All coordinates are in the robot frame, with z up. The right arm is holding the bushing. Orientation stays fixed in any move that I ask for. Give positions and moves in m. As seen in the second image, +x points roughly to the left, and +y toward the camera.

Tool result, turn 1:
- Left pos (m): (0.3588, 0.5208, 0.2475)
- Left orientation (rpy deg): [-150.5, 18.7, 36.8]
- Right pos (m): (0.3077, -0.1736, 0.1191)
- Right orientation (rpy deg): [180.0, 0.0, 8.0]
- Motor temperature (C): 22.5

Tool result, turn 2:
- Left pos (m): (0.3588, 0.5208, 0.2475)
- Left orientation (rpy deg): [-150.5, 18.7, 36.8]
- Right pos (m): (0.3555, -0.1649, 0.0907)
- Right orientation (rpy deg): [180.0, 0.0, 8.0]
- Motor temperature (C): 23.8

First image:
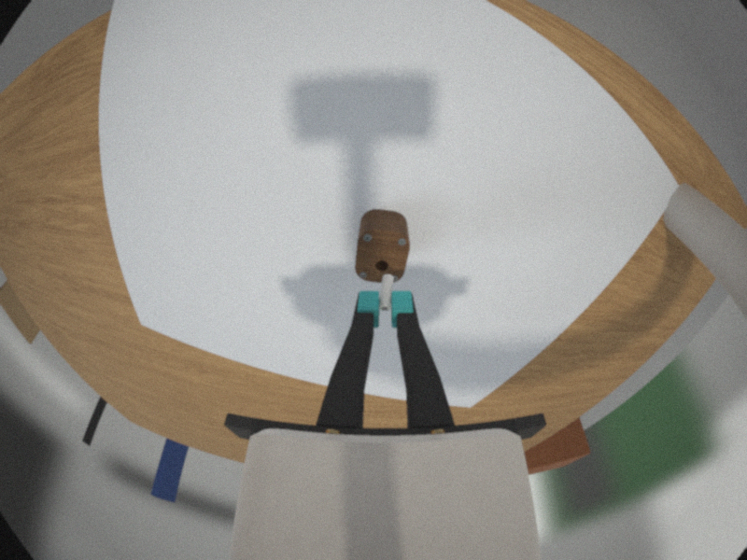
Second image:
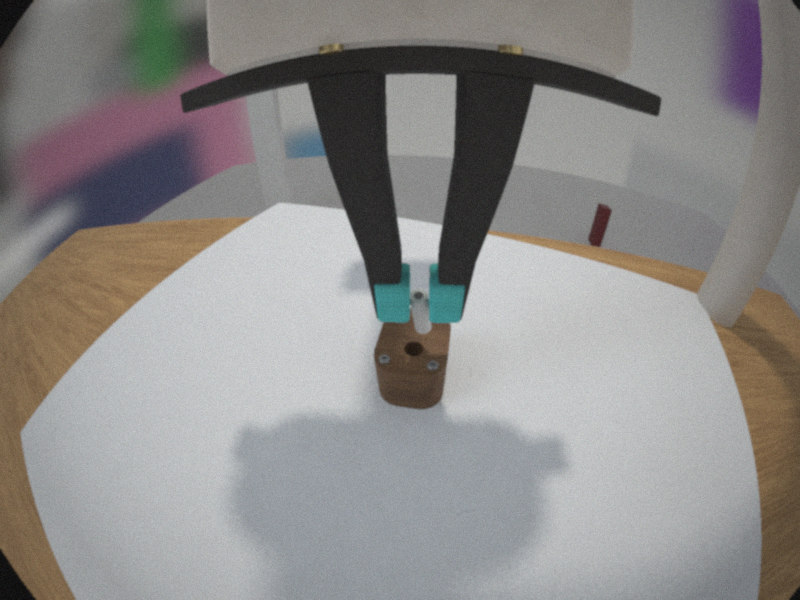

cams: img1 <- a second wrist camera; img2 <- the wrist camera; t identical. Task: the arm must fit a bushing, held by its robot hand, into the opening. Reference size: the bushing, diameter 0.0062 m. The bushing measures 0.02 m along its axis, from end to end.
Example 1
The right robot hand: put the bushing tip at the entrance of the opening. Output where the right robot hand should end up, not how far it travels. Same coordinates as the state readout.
(0.3590, -0.1636, 0.0789)
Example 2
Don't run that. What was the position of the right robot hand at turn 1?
(0.3077, -0.1736, 0.1191)
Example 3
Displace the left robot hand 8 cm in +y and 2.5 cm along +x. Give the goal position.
(0.3838, 0.6008, 0.2475)
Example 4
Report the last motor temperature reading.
23.8 C
